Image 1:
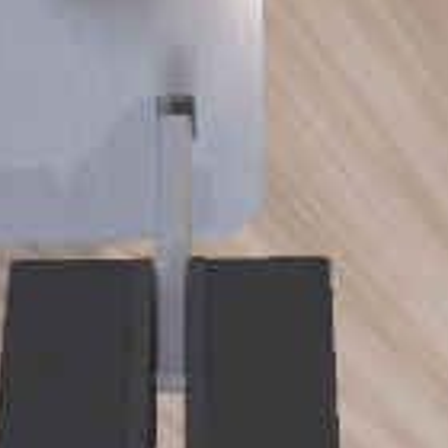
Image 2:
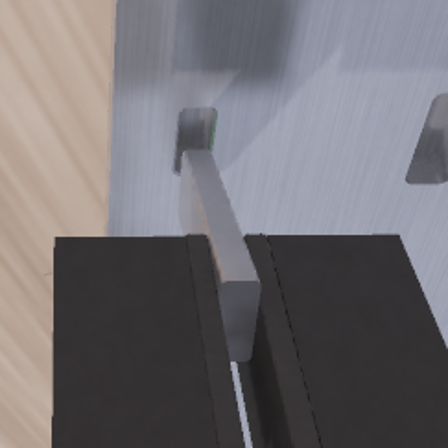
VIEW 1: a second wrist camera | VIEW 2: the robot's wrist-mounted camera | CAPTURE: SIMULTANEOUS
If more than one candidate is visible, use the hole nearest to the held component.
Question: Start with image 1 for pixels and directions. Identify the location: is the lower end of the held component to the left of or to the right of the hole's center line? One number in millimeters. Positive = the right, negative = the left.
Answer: -0.1

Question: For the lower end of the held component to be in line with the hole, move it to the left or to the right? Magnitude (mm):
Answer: right, 0.1 mm

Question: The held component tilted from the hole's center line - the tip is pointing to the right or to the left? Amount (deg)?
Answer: left, 1°

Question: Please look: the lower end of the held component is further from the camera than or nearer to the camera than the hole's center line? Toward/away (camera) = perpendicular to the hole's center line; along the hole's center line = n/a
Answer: nearer

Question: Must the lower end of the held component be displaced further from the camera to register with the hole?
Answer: yes

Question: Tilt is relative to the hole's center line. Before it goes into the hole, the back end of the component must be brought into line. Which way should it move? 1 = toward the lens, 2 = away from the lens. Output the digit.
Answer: 1

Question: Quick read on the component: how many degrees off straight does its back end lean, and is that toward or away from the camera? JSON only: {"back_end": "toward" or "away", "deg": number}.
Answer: {"back_end": "away", "deg": 13}
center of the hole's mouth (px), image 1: (176, 120)
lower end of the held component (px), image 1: (175, 130)
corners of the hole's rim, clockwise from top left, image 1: (157, 95), (192, 95), (195, 143), (162, 143)
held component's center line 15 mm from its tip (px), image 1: (174, 272)
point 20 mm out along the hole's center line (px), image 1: (173, 288)
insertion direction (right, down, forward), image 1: [0.00, -0.82, 0.58]
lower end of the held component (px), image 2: (194, 184)
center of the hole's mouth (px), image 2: (194, 142)
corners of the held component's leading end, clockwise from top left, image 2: (182, 150), (212, 149), (206, 217), (177, 217)
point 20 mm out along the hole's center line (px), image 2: (219, 271)
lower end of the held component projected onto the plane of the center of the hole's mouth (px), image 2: (191, 165)
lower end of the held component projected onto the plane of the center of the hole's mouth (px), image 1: (176, 102)

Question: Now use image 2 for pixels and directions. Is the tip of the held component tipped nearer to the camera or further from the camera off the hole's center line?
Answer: further

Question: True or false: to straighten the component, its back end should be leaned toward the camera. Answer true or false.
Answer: false
